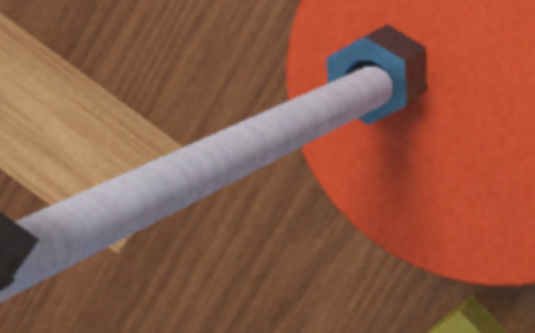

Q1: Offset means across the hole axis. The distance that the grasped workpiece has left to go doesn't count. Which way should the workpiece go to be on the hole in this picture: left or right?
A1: left
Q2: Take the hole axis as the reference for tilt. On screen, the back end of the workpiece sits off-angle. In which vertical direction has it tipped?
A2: Up
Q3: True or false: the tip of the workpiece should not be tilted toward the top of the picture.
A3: False
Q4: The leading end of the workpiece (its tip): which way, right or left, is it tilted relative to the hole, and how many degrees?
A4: Right, 3°
